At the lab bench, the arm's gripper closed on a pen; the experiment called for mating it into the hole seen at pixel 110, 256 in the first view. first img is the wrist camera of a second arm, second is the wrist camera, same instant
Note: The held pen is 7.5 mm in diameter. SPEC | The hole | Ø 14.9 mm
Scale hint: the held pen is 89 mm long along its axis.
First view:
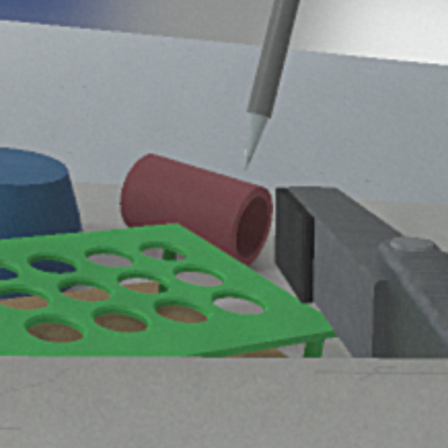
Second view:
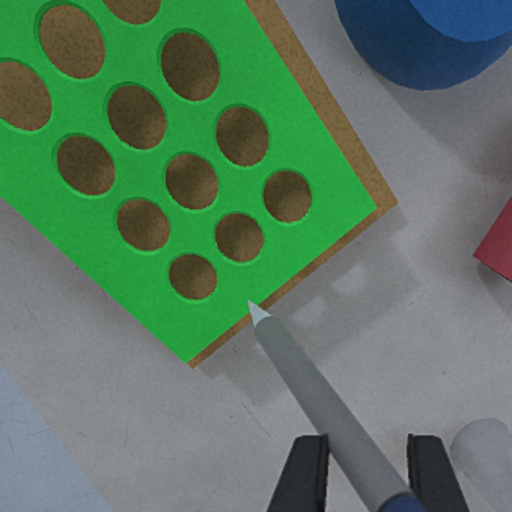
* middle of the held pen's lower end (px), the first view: x=244, y=170
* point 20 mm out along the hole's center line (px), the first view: x=117, y=194
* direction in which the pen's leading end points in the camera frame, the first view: [-0.25, 0.96, -0.09]
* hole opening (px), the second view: x=242, y=137
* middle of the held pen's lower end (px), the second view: x=249, y=301
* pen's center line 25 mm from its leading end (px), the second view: x=280, y=345
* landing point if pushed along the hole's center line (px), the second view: x=248, y=269
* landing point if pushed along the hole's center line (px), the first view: x=230, y=277
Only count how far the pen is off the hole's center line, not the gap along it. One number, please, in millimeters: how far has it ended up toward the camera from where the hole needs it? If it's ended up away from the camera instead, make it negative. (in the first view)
+2.4 mm
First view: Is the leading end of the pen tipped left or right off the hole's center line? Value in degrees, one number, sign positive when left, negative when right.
7
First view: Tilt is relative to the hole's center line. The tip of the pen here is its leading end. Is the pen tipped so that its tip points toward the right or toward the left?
Its tip points toward the left.
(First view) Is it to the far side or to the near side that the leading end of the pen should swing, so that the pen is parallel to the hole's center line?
far side
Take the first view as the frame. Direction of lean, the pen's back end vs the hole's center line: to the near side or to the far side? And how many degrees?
far side, 15°
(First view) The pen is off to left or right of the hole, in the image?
Right
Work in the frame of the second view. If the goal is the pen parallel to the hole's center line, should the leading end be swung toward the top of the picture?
no
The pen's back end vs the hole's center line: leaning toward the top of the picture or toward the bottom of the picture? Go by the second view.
down
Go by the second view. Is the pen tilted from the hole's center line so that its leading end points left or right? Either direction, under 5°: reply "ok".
left
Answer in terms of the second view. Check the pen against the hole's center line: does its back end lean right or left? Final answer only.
right
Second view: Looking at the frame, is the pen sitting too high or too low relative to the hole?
Too low
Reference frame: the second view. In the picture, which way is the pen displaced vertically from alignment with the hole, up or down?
Down
